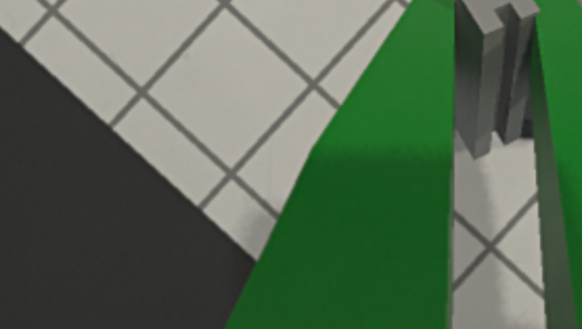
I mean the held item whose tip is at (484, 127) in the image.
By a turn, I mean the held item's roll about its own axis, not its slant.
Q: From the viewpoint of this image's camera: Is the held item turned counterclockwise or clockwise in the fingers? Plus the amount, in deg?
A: counterclockwise, 28 degrees

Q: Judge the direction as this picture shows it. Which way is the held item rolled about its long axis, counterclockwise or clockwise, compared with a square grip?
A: counterclockwise
